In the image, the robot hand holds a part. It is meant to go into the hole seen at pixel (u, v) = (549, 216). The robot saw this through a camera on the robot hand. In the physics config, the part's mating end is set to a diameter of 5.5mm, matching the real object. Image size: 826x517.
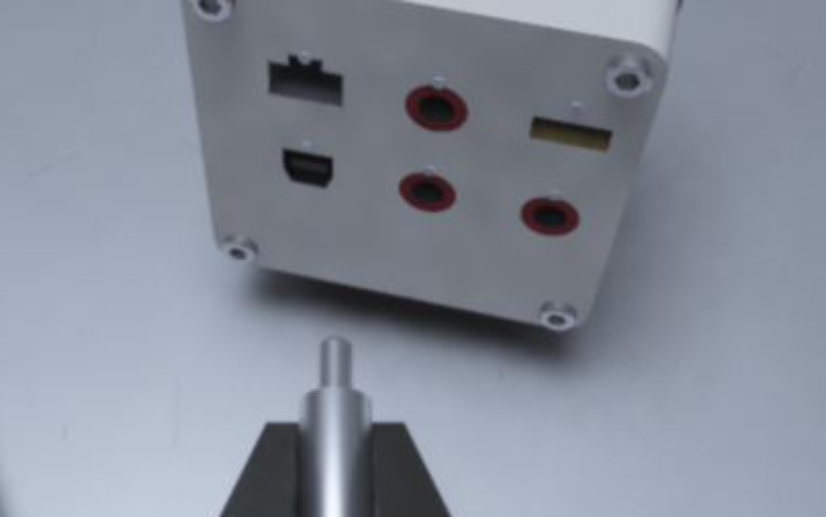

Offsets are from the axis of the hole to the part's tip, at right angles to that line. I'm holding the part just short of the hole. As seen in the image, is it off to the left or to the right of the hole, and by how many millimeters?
To the left, 28.7 mm
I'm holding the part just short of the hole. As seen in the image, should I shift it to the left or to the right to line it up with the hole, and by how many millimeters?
To the right, 28.7 mm
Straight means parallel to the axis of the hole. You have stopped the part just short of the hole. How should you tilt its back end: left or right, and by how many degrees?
Left, 14°
